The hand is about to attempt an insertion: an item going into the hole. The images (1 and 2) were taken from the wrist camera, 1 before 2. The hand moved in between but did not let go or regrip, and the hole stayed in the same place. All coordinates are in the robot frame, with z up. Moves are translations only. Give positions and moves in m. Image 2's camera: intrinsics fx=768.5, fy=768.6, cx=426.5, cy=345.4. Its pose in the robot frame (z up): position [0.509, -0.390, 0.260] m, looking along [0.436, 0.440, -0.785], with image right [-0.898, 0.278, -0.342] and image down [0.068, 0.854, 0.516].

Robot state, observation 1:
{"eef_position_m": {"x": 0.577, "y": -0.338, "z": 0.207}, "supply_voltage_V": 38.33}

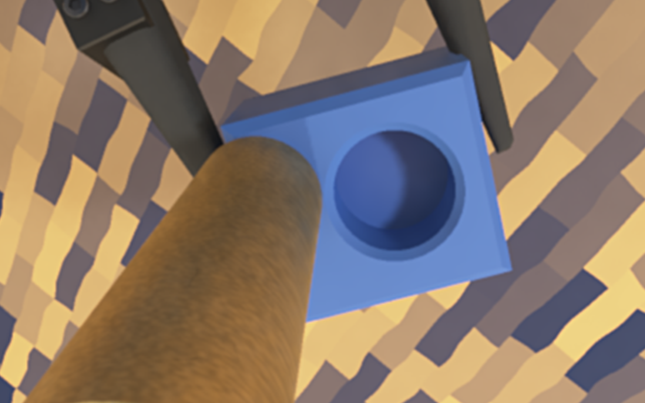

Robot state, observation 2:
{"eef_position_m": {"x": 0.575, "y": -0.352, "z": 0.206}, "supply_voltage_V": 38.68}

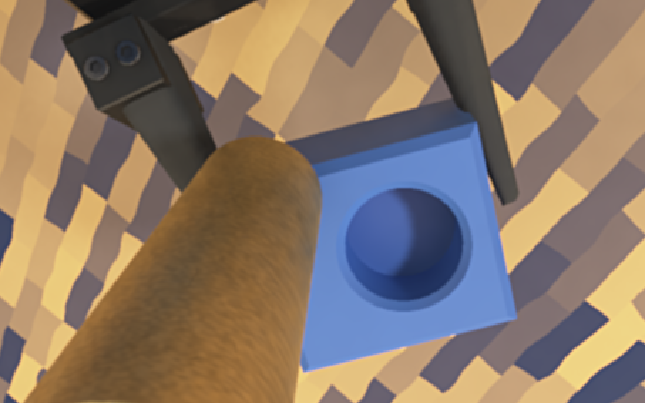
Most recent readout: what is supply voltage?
38.68 V

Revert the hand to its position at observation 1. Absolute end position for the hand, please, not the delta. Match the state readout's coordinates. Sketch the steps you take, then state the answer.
Now at {"x": 0.575, "y": -0.352, "z": 0.206}
Move by {"x": 0.002, "y": 0.014, "z": 0.001}
x: 0.575 + 0.002 = 0.577
y: -0.352 + 0.014 = -0.338
z: 0.206 + 0.001 = 0.207
So: {"x": 0.577, "y": -0.338, "z": 0.207}
